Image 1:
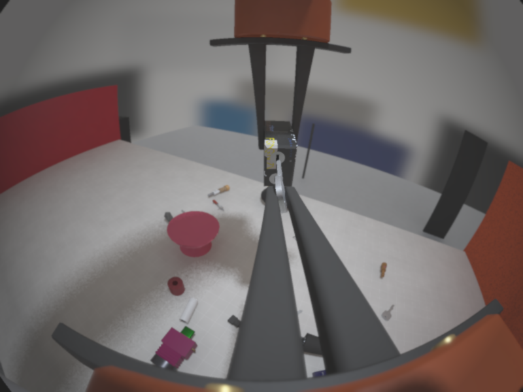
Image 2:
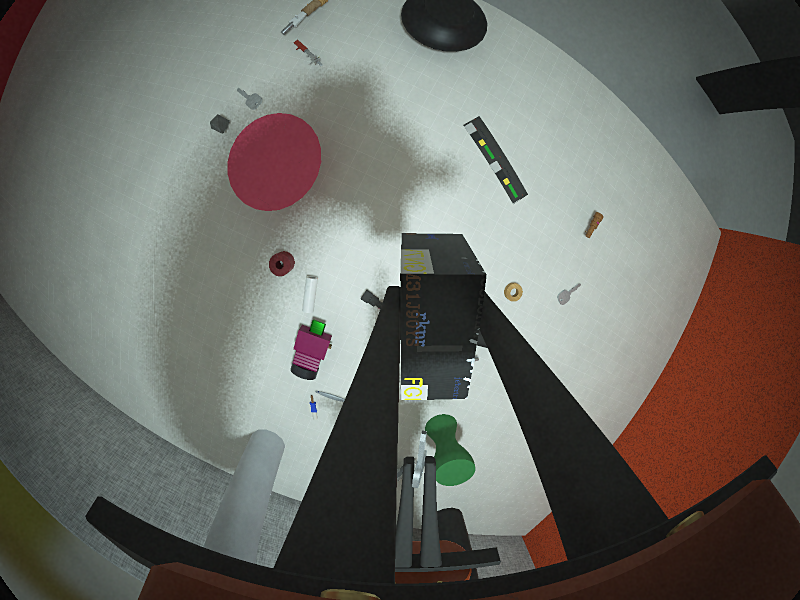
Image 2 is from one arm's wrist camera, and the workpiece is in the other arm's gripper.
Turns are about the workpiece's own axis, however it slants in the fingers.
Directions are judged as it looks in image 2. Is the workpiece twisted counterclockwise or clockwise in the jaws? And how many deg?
clockwise, 15°
